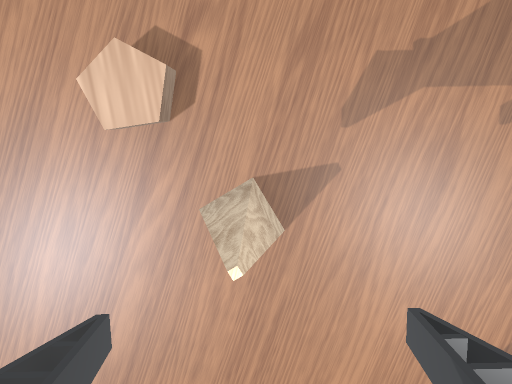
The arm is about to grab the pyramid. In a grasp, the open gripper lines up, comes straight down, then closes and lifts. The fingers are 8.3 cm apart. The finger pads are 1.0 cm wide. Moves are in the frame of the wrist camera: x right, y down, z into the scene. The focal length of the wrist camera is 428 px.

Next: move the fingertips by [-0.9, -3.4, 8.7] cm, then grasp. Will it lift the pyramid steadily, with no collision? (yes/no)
no

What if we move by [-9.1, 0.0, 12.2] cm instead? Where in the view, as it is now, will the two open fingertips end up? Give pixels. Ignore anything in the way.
[22, 260] and [169, 258]

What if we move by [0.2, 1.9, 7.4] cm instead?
[171, 319] and [354, 316]

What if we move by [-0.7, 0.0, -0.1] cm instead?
[83, 332] and [383, 327]

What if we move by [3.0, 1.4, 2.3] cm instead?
[223, 349] and [472, 345]
